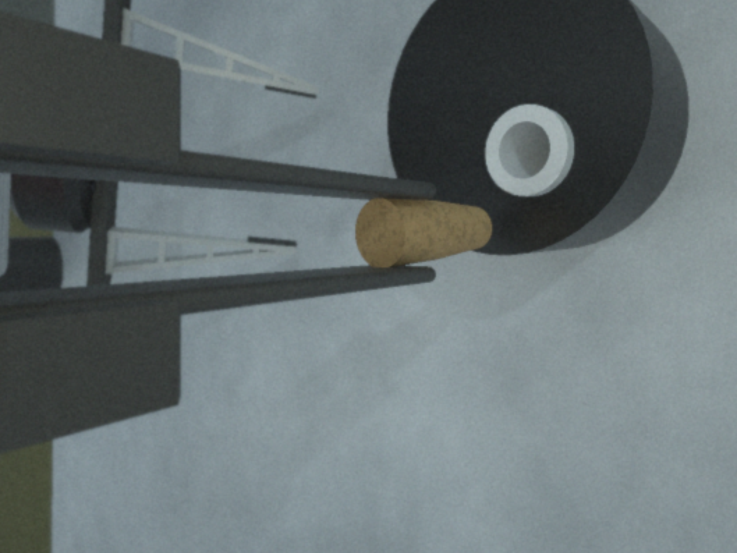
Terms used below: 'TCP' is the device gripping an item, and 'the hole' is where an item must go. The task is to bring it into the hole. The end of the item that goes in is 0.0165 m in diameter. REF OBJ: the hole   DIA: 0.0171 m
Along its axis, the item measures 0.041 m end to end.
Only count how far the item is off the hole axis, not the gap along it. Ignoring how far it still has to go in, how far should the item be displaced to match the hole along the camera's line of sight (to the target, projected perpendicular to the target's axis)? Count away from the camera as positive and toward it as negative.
-10.7 mm

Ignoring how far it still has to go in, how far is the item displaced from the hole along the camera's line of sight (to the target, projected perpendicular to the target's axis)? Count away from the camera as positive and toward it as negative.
+10.7 mm

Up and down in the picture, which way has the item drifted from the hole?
Down

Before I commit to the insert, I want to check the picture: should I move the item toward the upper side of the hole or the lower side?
Move it toward the upper side in the picture.

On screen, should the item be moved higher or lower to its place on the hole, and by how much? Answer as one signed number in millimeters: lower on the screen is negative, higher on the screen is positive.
+24.5 mm

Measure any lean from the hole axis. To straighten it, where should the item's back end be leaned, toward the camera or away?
It should be leaned toward the camera.

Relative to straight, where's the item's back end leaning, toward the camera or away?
It's leaning away from the camera.

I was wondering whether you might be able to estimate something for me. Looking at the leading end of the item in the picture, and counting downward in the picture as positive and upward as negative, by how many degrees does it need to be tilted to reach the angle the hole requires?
+2°
